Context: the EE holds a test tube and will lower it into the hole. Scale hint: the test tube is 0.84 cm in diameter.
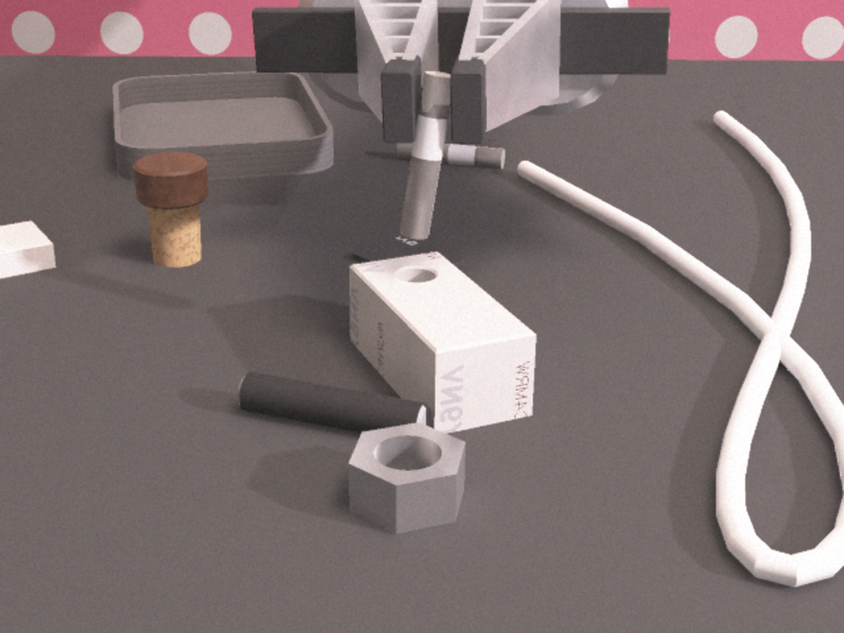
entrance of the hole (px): (416, 274)
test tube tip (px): (413, 235)
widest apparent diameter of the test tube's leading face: 26 px
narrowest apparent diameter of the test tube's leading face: 7 px
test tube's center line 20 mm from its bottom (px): (424, 167)
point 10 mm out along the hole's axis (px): (416, 242)
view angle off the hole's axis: 67°
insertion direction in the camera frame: [-0.01, 0.91, 0.42]
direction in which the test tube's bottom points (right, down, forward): [-0.16, 0.93, 0.33]
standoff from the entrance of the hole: 13.3 mm
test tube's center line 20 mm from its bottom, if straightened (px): (414, 168)
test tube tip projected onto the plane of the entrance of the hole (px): (413, 278)

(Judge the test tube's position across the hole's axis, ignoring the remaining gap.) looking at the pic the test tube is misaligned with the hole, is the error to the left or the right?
to the left

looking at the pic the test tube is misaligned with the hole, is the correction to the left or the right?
to the right

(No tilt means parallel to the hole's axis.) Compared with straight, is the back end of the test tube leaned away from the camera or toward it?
Away from the camera

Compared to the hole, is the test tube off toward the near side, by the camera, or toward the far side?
Toward the near side, 3.0 mm.

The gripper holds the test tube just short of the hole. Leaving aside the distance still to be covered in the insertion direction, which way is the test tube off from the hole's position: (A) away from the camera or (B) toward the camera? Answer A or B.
B

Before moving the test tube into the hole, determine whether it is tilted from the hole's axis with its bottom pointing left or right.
left

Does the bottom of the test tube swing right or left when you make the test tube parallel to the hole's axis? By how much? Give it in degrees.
8° right
